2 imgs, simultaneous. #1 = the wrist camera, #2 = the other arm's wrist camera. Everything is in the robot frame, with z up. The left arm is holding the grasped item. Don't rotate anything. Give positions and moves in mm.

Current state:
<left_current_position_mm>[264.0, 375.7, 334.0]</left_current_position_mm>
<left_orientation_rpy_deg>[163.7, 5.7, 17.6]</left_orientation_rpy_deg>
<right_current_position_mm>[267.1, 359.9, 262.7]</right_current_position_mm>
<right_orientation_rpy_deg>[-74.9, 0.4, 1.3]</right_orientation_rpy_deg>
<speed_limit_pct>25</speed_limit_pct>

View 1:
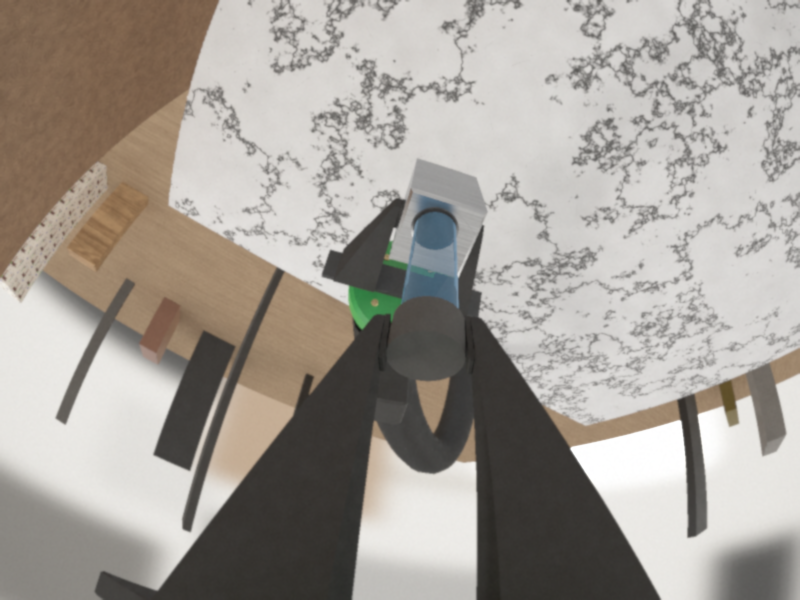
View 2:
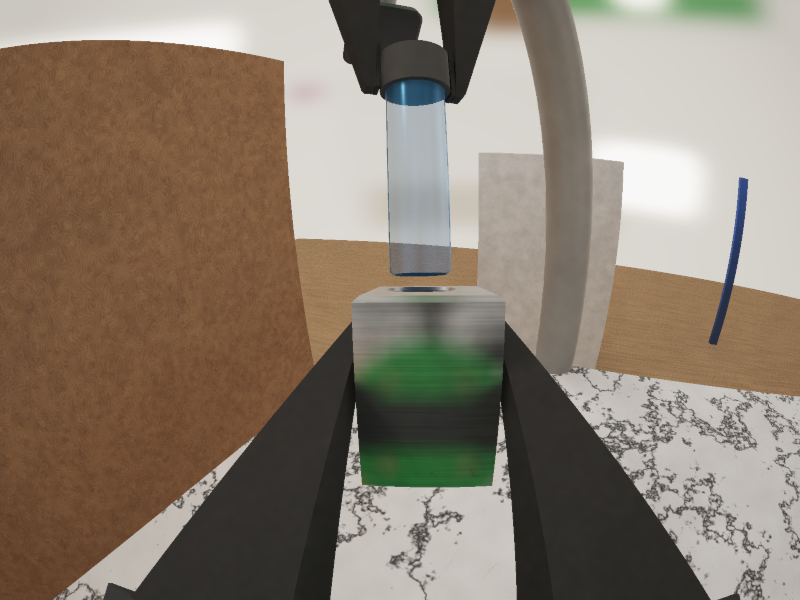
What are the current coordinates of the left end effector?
[264.0, 375.7, 334.0]
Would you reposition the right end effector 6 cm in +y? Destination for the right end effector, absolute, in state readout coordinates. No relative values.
[267.1, 419.9, 262.7]
